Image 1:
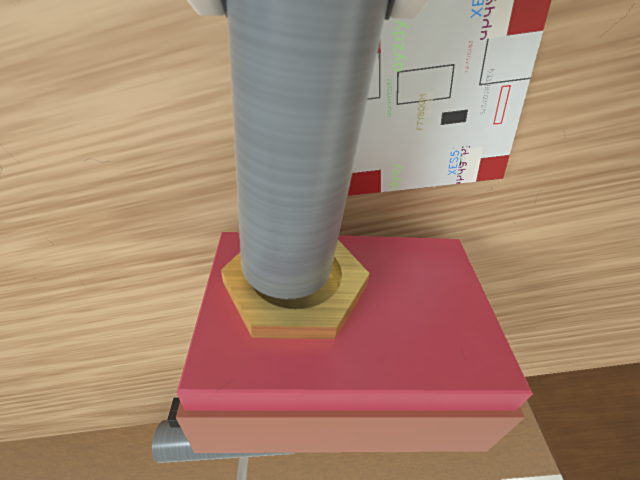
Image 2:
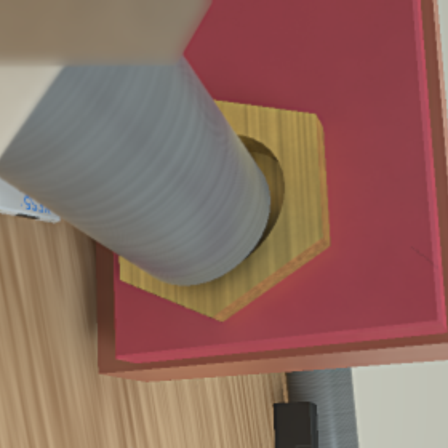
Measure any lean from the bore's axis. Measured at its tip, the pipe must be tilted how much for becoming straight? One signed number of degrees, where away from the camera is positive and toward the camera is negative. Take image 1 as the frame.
-2°

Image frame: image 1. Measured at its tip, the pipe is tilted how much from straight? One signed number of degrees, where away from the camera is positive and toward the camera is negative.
+2°

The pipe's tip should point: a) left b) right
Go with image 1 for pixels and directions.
b

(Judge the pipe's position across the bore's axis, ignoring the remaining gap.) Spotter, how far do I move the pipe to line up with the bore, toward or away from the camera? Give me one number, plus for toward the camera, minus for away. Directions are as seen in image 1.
+2 mm

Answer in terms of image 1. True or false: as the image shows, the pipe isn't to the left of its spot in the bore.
False

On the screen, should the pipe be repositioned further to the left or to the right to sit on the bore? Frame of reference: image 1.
It should be repositioned further to the right.
